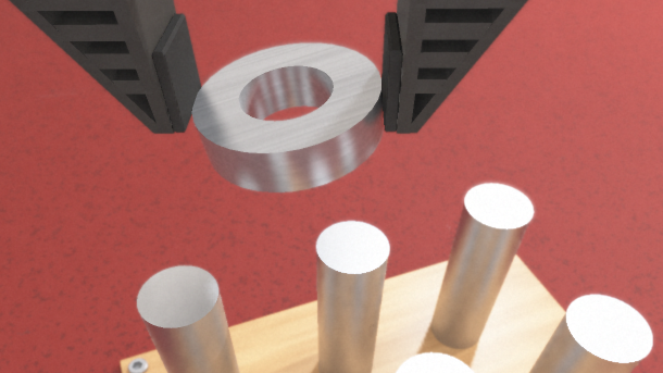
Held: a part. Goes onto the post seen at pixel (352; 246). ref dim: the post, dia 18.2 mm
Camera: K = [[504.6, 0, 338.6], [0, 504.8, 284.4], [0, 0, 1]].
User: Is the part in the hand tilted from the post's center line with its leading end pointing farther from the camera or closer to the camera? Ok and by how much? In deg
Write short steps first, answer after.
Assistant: If it were straight, the part would be seen about 57° from end-on
It's seen about 55° from end-on
Its tail end leans 57 - 55 = 2° closer to the camera, so its leading end points farther from the camera
Final answer: 2 degrees farther

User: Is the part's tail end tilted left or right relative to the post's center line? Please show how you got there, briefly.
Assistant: Leading end at [294, 132]
10 mm back along its center line: [285, 90]
If it were straight, that would be at [292, 89]
The difference has a component of 7.0 px left
At about 4.93 px/mm, that's 7.0 / 4.93 = 1.4 mm
Its tail end leans asin(1.4 / 10) = 8° that way, so its leading end points right
Final answer: left

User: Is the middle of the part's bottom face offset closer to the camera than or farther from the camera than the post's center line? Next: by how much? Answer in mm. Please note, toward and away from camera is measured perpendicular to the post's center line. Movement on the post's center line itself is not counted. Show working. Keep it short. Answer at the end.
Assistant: Leading end at [294, 132], post at [352, 246]
Gap along the axis ≈ 27.2 mm
Pushed straight on, it lands at [299, 223]
Its miss has a component of 22.4 px farther from the camera
Scale that way ≈ 2.76 px/mm
Offset = 22.4 / 2.76 = 8.1 mm
Final answer: 8.1 mm farther

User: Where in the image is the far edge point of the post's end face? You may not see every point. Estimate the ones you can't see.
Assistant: [351, 221]

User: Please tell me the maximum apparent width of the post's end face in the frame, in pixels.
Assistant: 72

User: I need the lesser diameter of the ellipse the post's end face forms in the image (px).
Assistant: 52

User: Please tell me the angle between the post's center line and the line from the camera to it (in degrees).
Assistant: 44

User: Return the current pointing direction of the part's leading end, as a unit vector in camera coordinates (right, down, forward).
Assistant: [0.12, 0.61, 0.79]

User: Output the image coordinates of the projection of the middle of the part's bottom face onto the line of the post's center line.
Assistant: [358, 155]
